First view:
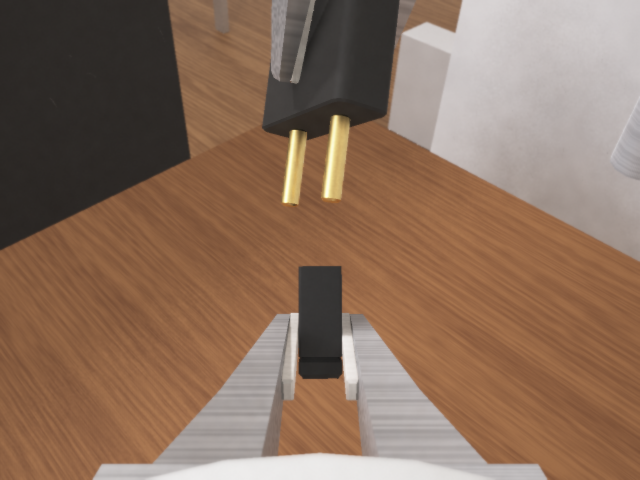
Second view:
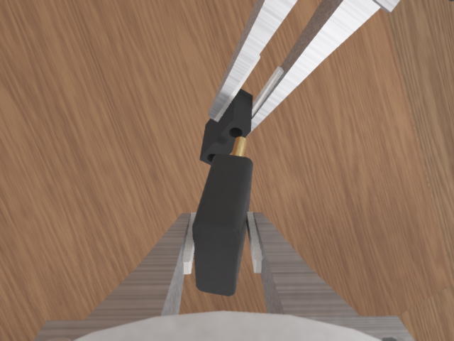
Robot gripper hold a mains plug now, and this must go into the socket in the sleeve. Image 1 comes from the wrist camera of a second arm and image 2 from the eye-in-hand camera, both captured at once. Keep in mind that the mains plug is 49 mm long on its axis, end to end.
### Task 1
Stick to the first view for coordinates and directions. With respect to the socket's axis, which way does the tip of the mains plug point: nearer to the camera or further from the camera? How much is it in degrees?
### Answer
0 degrees
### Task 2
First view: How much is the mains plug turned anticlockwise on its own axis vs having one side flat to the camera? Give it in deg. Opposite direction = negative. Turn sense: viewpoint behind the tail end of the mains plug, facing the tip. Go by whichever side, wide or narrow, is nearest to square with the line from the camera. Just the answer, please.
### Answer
29
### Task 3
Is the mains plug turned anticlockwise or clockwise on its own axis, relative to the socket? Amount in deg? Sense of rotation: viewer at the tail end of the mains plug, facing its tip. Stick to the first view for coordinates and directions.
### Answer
anticlockwise, 31 degrees
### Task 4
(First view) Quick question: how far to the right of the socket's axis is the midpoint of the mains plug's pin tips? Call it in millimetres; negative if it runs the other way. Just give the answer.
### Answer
-2.5
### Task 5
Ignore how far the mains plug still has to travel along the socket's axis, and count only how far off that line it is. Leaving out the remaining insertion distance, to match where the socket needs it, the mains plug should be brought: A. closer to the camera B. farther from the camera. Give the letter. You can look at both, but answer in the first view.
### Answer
B
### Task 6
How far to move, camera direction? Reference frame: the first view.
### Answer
10.5 mm away from the camera.
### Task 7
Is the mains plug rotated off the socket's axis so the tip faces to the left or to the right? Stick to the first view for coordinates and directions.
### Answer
left
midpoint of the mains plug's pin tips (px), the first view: [308, 203]
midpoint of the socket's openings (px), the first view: [319, 267]
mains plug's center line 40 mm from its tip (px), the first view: [329, 36]
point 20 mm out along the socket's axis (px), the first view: [319, 187]
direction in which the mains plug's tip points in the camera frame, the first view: [-0.12, 0.99, -0.07]
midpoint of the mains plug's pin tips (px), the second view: [240, 158]
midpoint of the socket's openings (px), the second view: [224, 145]
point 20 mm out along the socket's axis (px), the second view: [219, 180]
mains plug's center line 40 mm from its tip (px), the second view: [220, 240]
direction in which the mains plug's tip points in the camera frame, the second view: [0.18, -0.68, 0.71]
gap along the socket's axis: 14.5 mm
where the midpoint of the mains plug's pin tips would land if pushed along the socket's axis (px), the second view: [241, 133]
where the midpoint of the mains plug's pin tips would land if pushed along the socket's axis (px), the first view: [309, 266]
